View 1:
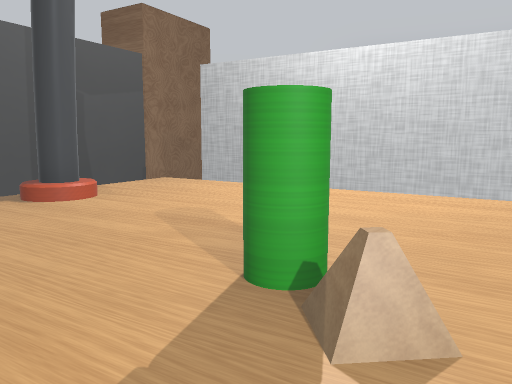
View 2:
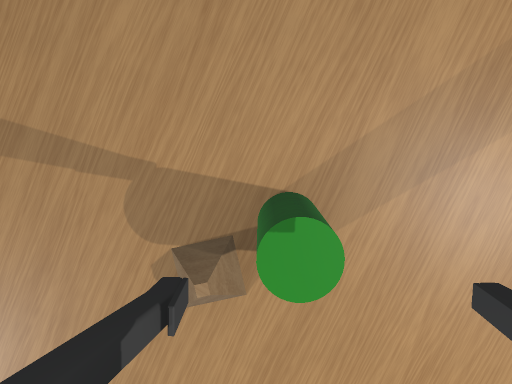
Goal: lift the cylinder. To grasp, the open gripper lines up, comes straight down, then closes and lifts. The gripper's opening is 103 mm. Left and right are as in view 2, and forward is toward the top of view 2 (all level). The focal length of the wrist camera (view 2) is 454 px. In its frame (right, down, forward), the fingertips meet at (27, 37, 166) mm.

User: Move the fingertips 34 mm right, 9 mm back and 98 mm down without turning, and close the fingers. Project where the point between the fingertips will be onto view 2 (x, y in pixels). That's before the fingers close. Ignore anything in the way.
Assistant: (362, 248)

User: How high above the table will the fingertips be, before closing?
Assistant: 76 mm

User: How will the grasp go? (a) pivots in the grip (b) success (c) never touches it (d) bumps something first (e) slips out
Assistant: d

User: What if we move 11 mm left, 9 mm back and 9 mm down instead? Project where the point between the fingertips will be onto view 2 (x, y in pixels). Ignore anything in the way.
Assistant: (297, 306)

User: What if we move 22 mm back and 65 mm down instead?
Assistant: (309, 290)

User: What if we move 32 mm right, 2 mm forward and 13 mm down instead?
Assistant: (406, 274)
